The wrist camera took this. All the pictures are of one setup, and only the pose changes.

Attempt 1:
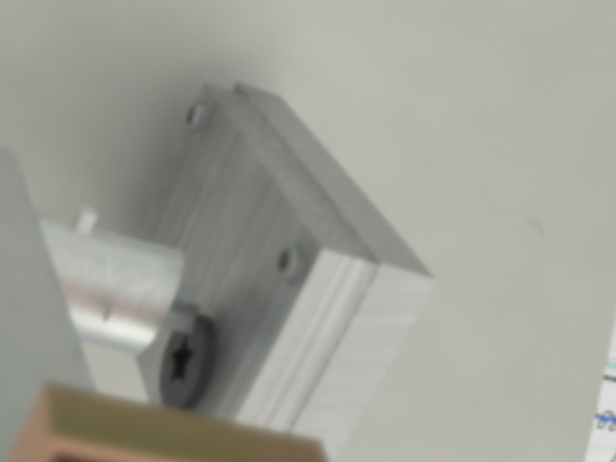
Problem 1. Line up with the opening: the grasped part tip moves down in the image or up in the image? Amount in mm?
Down, 8.1 mm
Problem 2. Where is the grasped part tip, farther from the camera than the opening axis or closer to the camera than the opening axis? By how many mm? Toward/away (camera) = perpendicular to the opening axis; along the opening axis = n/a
Farther, 0.4 mm
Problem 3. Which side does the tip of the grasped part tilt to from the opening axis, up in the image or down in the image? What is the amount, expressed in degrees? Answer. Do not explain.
0.0°
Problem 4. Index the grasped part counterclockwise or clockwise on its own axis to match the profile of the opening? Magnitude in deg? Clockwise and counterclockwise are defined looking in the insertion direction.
Counterclockwise, 6.8°

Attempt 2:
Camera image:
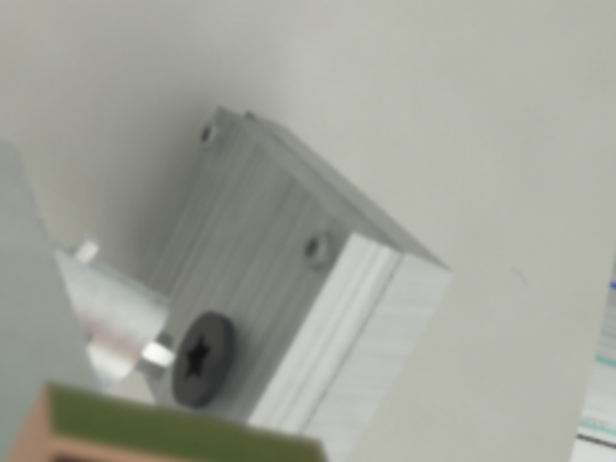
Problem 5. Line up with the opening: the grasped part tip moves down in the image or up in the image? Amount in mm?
Up, 2.2 mm
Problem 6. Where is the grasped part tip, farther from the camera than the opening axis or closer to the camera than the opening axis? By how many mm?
Farther, 2.5 mm
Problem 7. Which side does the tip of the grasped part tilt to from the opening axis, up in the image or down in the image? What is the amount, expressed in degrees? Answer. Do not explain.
Down, 7.4°
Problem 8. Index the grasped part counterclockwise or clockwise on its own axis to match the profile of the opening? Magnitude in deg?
Counterclockwise, 12.2°

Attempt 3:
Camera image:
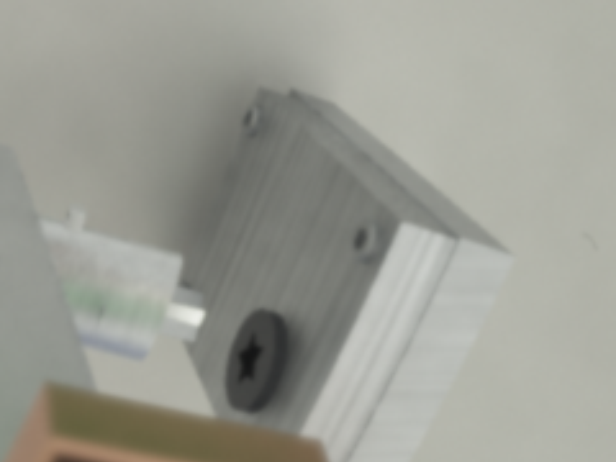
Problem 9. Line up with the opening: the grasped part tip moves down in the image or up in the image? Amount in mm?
Down, 3.9 mm
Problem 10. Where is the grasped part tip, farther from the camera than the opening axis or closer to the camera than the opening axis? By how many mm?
Farther, 3.3 mm
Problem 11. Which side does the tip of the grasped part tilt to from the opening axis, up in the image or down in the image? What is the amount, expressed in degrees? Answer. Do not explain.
Down, 0.6°
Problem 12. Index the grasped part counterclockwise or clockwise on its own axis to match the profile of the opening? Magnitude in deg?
Counterclockwise, 10.9°

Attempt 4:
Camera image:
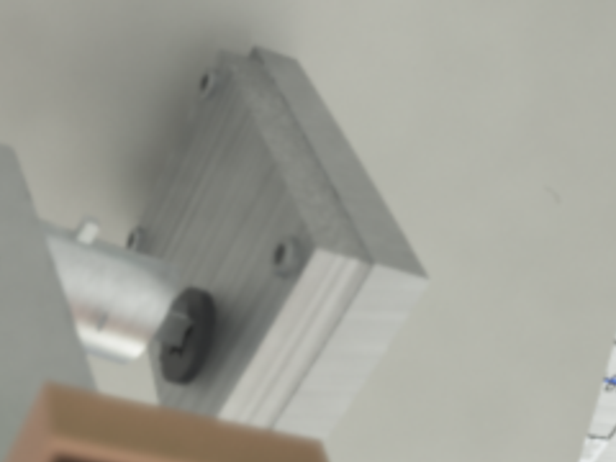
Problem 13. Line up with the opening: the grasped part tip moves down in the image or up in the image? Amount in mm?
Down, 1.2 mm
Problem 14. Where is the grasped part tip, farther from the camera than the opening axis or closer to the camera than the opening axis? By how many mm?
Closer, 0.4 mm
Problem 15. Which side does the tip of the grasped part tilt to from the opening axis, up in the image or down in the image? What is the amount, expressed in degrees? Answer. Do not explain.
Down, 3.5°
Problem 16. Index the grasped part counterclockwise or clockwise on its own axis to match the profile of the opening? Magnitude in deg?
0.0°
